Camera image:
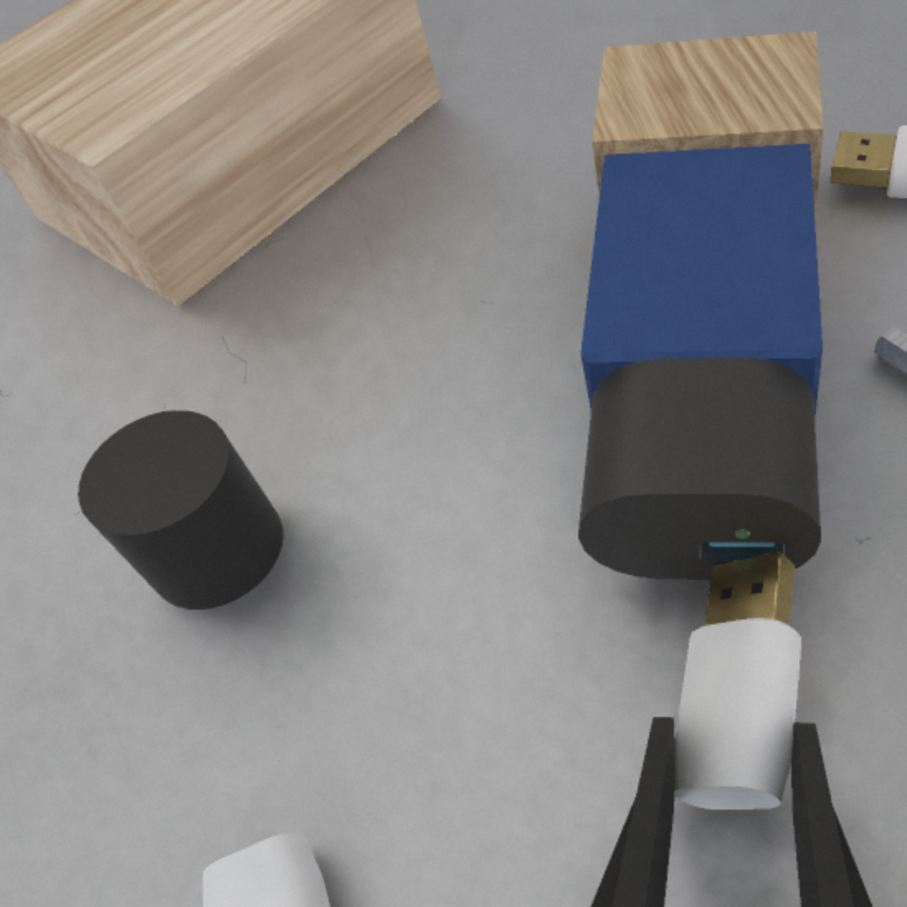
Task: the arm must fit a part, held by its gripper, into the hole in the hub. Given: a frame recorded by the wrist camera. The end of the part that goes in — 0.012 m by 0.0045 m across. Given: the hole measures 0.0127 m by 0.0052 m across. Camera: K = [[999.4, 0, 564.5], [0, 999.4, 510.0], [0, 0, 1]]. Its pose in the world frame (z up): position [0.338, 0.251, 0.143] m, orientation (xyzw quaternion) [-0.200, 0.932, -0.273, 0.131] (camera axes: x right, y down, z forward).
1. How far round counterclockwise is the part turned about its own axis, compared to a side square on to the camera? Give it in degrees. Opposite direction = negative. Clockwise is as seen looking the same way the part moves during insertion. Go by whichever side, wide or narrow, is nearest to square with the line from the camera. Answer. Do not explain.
34
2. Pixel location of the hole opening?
[741, 551]
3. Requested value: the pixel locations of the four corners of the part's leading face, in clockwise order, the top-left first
[712, 564], [780, 550], [796, 565], [727, 578]
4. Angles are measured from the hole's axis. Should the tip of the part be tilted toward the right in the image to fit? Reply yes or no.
no
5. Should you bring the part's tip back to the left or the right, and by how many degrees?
The left, 6°
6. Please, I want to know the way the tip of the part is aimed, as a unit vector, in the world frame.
[0.26, -0.97, 0.02]
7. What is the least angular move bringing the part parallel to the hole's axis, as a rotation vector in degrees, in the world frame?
[1, 0, 6]
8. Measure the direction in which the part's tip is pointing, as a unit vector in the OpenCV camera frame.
[0.20, -0.84, 0.51]
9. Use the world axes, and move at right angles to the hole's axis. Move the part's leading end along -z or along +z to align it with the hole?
+z
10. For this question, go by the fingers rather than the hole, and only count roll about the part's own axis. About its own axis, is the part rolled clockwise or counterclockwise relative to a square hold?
counterclockwise
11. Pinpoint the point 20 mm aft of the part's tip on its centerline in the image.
[739, 686]
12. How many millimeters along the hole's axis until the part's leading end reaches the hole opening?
1.2 mm
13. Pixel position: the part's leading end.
[753, 565]
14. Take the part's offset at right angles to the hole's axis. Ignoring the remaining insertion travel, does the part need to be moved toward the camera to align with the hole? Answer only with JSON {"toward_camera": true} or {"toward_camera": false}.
{"toward_camera": true}
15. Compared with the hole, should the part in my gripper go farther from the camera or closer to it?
It should go closer to the camera.
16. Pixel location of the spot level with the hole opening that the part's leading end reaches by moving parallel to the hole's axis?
[753, 558]
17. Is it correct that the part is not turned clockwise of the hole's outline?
Yes
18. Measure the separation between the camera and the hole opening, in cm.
15.4 cm
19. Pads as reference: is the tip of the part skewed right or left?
right
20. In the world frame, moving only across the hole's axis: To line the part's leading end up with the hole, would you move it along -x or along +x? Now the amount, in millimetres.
1.7 mm +x
